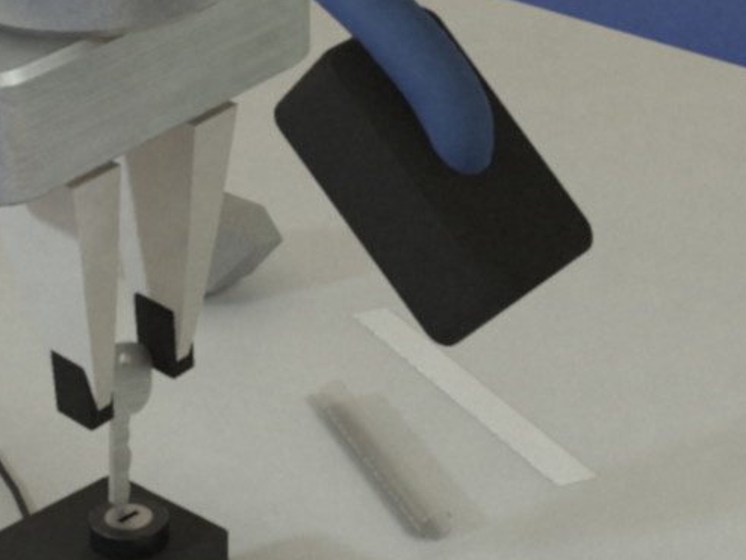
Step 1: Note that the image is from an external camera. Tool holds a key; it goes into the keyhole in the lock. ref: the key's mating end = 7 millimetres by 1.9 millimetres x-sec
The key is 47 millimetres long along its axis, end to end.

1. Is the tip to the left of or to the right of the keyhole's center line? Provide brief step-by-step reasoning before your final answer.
Tip at [120, 509], keyhole at [128, 516]
Gap along the axis ≈ 0.5 mm
Pushed straight in, it lands at [120, 511]
Its miss has a component of 8.2 px left
Scale that way ≈ 3.63 px/mm
Offset = 8.2 / 3.63 = 2.3 mm
So: left
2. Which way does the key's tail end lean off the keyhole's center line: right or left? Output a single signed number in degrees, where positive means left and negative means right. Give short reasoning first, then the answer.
Tip at [120, 509]
30 mm back along its center line: [121, 404]
If it were straight, that would be at [115, 414]
The difference has a component of 5.8 px right
At about 3.7 px/mm, that's 5.8 / 3.7 = 1.6 mm
Its tail end leans asin(1.6 / 30) = 3° that way, so its tip points left
So: -3
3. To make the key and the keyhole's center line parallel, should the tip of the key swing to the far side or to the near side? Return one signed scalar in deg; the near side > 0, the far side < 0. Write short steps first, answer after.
If it were straight, the key would be seen about 58° from end-on
It's seen about 72° from end-on
Its tail end leans 72 - 58 = 14° to the far side, so its tip points to the near side
So: -14
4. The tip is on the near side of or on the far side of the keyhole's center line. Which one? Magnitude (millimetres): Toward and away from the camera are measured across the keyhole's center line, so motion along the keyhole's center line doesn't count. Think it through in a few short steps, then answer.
Tip at [120, 509], keyhole at [128, 516]
Gap along the axis ≈ 0.5 mm
Pushed straight in, it lands at [120, 511]
Its miss has a component of 5.9 px to the far side
Scale that way ≈ 1.92 px/mm
Offset = 5.9 / 1.92 = 3.1 mm
So: 3.1 mm to the far side
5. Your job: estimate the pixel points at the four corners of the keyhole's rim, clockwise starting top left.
[116, 520], [135, 510], [140, 512], [121, 523]
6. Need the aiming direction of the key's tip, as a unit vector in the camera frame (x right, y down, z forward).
[-0.03, 0.98, 0.22]
